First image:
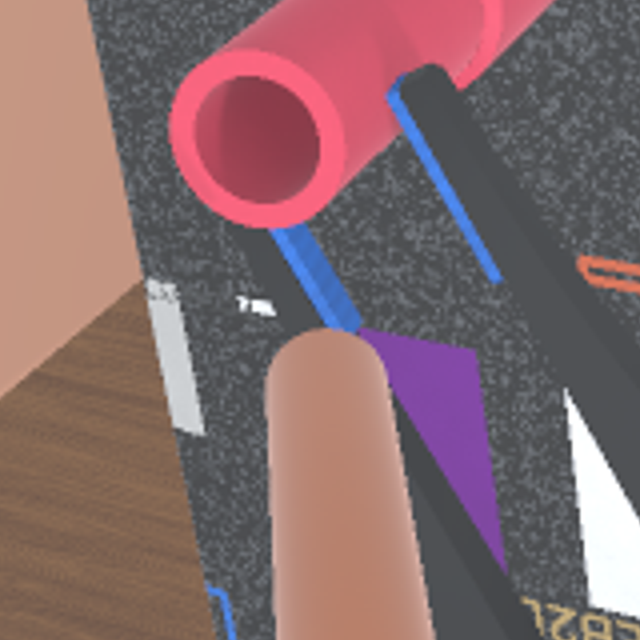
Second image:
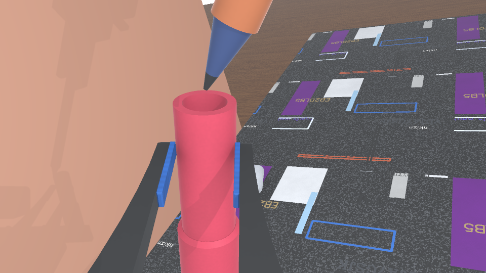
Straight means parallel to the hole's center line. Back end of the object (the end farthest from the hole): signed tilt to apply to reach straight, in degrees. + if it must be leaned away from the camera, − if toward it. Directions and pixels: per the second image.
6°
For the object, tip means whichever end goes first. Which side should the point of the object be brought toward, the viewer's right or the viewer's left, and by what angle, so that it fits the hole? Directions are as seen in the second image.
The viewer's right, 22°
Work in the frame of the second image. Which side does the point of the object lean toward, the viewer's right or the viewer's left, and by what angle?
The viewer's left, 22°
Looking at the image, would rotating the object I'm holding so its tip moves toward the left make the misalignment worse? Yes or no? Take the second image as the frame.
Yes
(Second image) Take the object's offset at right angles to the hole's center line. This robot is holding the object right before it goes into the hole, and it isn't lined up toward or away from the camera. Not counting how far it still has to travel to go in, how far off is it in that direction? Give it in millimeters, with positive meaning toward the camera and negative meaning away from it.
+16 mm
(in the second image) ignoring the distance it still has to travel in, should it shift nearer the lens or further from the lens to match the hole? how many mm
further from the lens, 16 mm
